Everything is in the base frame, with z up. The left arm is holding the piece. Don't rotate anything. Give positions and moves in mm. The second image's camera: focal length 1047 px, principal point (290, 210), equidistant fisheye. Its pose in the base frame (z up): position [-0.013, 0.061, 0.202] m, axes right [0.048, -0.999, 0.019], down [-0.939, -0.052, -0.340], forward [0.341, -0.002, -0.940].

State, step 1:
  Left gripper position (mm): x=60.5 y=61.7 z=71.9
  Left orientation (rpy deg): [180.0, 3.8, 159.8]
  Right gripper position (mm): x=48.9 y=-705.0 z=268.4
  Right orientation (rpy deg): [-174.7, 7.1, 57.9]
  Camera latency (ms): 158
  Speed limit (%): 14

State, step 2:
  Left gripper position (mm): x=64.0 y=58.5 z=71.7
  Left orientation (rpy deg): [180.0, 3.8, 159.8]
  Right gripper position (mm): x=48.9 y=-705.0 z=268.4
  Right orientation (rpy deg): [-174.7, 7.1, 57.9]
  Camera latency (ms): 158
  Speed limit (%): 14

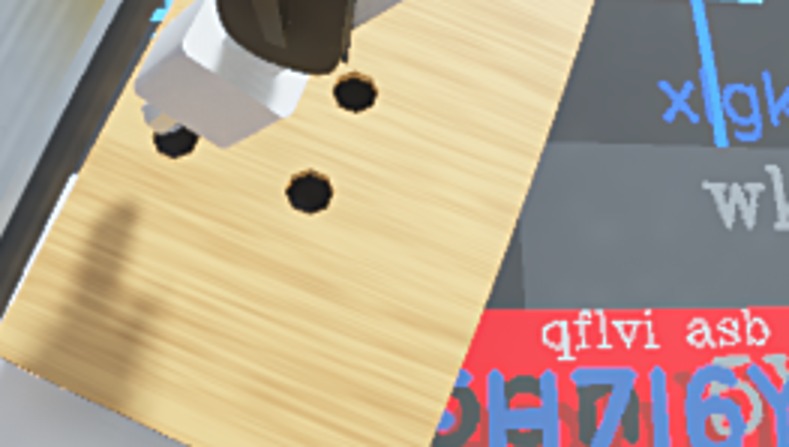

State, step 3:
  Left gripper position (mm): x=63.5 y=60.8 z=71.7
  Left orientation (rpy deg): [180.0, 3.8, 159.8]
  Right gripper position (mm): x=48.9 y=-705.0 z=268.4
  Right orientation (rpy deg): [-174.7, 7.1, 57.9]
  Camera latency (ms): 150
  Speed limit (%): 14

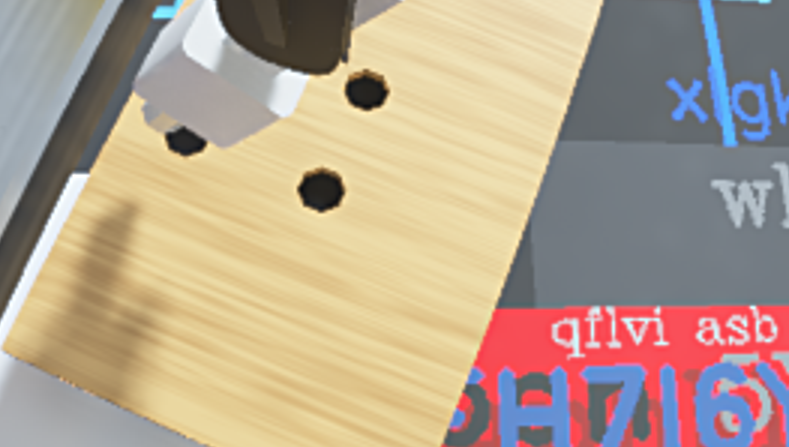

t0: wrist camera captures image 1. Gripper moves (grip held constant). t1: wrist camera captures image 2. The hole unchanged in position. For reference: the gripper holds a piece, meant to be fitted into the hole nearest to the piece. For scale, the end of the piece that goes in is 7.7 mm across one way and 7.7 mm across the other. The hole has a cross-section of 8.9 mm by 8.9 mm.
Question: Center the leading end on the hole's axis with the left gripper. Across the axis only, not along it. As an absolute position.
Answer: x=64.3 y=56.8 z=71.7
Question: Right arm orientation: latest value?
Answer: [-174.7, 7.1, 57.9]
